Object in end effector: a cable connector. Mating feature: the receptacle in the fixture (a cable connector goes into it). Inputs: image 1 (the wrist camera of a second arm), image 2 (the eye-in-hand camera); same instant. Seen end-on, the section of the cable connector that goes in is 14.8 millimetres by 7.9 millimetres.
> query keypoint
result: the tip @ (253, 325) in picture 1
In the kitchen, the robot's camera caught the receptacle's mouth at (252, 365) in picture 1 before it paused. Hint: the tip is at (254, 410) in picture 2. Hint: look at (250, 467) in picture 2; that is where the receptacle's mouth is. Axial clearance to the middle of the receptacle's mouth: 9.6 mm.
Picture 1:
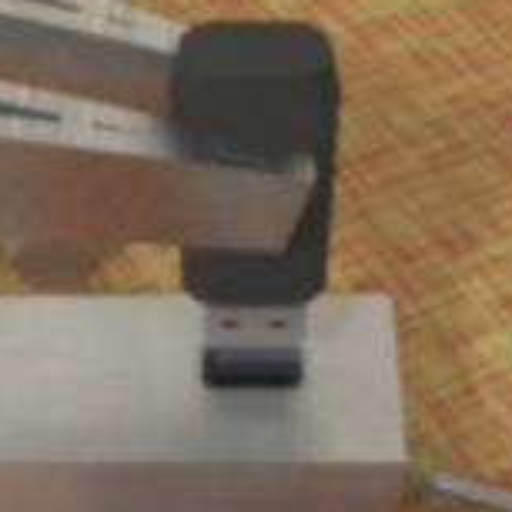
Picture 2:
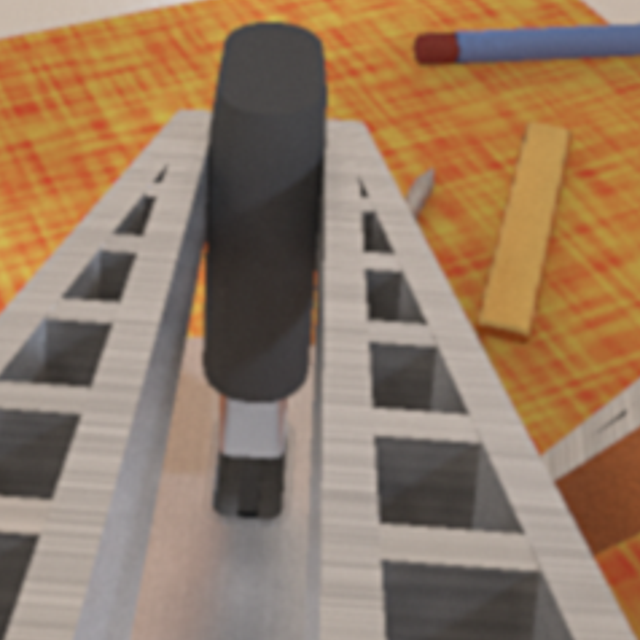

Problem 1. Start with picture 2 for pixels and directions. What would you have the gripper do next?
It's lined up and straight, so guide it straight in.
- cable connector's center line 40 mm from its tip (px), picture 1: (254, 112)
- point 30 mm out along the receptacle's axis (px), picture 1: (254, 227)
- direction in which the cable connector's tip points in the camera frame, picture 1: [0.03, 0.56, 0.83]
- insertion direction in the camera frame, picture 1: [0.02, 0.55, 0.83]
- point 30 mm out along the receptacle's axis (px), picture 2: (261, 279)
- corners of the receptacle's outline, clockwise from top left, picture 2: (221, 417), (288, 422), (282, 521), (210, 516)
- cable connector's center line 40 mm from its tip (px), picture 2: (268, 140)
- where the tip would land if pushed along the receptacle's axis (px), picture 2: (251, 467)
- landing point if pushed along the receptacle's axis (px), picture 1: (253, 366)
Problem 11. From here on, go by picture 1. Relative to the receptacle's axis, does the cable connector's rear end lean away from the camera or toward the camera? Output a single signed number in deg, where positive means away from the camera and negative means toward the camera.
0
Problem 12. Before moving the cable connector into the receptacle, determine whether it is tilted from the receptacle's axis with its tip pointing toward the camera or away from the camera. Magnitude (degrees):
0°
